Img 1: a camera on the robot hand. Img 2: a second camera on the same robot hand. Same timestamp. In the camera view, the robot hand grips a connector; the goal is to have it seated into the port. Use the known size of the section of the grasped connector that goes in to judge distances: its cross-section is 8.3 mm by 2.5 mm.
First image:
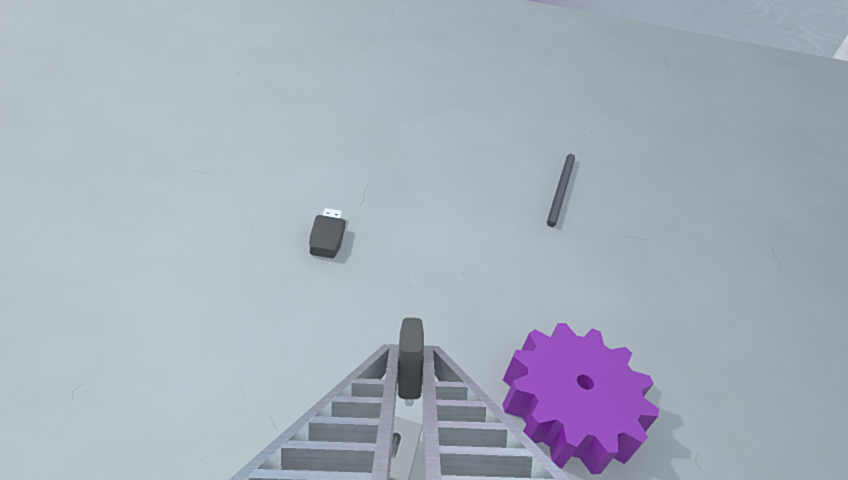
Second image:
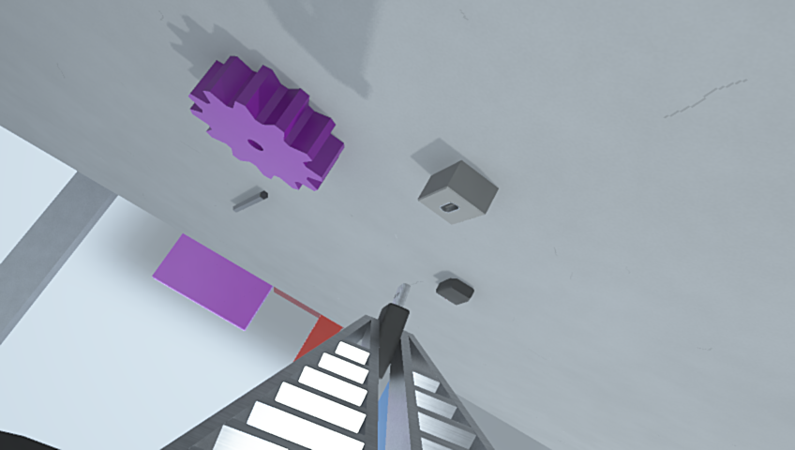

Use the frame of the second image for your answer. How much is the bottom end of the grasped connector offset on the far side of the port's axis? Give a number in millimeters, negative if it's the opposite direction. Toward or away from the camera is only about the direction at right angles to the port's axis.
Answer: 0.6
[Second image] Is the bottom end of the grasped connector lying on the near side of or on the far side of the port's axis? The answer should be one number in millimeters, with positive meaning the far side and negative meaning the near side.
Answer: 0.6
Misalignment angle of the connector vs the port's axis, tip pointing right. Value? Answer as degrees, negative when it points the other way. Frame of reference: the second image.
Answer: -7.8
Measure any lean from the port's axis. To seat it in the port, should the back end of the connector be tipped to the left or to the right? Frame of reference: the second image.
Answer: left
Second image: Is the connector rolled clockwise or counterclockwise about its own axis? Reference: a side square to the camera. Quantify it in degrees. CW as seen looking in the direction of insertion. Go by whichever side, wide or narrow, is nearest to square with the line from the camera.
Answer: 8.7° clockwise
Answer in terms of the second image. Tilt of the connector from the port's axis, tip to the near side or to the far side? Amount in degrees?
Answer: 0.2° to the near side
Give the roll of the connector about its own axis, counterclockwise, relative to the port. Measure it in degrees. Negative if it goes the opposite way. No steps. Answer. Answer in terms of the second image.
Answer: 12.1
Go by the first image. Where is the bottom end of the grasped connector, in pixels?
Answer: [409, 393]
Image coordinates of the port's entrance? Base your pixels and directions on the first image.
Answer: [393, 445]
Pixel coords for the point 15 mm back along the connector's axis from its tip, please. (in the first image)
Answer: [410, 361]
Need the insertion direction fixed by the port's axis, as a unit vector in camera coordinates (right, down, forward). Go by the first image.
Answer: [-0.17, 0.72, 0.67]
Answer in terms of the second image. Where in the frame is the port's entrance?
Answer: [449, 207]
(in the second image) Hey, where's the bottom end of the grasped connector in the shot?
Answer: [404, 286]
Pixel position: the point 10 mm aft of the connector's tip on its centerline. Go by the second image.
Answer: [392, 319]
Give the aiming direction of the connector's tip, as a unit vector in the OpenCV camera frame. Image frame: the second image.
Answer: [0.35, -0.88, 0.33]
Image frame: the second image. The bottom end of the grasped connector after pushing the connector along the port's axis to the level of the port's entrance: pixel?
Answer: [447, 207]
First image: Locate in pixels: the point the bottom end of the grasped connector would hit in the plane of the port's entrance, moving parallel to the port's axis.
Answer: [395, 443]
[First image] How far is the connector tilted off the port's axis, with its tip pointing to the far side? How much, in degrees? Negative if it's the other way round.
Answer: 2.3
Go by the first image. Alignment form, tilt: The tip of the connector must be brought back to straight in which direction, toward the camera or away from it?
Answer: The tip must be brought back 2.3° toward the camera.
